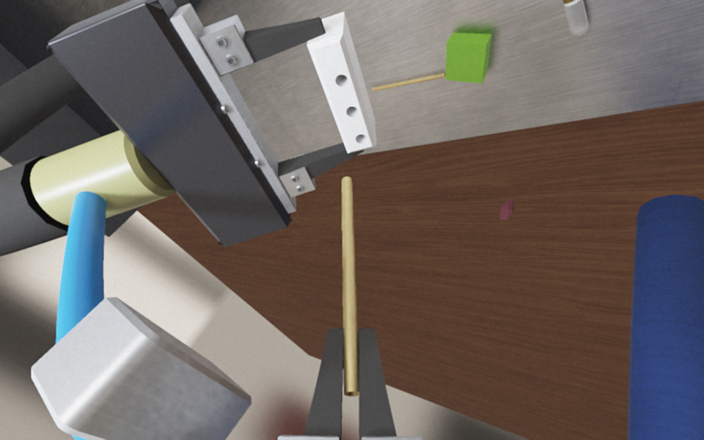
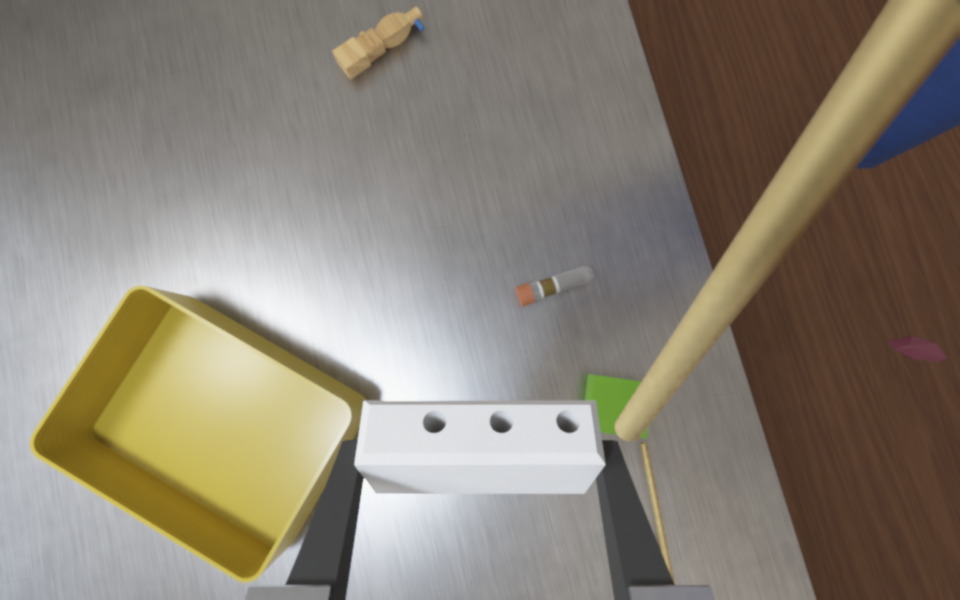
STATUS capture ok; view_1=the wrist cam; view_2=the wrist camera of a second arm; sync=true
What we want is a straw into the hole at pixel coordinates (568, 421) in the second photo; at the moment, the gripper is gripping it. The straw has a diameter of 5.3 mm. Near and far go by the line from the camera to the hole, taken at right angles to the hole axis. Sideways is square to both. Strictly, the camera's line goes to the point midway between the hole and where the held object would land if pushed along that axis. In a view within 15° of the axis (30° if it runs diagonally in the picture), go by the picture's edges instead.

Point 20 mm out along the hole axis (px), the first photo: (361, 161)
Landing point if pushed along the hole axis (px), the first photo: (347, 154)
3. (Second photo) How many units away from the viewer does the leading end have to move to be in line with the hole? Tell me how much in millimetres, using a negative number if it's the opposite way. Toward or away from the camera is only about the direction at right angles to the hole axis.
+4.1
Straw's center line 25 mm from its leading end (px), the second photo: (670, 370)
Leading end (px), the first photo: (346, 180)
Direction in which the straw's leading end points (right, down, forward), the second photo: [-0.03, 0.59, 0.81]
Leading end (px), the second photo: (628, 428)
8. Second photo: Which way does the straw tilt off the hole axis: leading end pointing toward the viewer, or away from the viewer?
Toward
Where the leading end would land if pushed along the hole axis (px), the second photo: (604, 461)
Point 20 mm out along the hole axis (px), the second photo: (581, 388)
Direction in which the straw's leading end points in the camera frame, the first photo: [-0.03, -0.74, 0.68]
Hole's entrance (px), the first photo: (361, 139)
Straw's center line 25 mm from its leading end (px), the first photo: (347, 215)
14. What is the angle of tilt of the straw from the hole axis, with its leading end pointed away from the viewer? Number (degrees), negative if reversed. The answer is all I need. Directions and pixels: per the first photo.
-1
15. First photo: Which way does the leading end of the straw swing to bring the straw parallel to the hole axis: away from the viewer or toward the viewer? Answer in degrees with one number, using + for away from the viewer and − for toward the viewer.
+1
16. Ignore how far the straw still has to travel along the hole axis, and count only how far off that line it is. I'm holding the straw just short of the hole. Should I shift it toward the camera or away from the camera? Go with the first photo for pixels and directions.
I should shift it toward the camera.
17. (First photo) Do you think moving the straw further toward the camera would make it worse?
No
